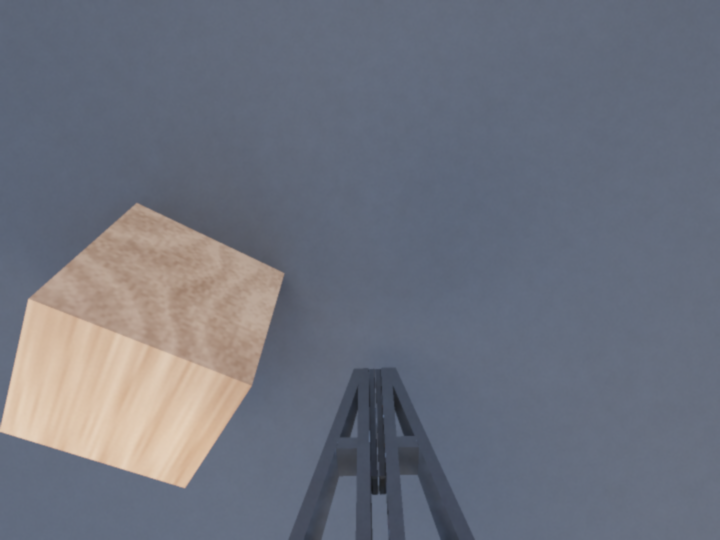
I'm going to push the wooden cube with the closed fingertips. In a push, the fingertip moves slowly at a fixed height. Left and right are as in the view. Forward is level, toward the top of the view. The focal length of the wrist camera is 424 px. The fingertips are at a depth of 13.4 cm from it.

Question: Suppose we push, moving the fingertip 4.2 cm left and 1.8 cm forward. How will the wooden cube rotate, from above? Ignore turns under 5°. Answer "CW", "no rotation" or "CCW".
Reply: CCW

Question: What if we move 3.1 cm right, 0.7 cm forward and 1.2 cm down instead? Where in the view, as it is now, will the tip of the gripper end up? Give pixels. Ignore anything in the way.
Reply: (469, 335)

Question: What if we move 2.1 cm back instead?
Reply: (373, 421)
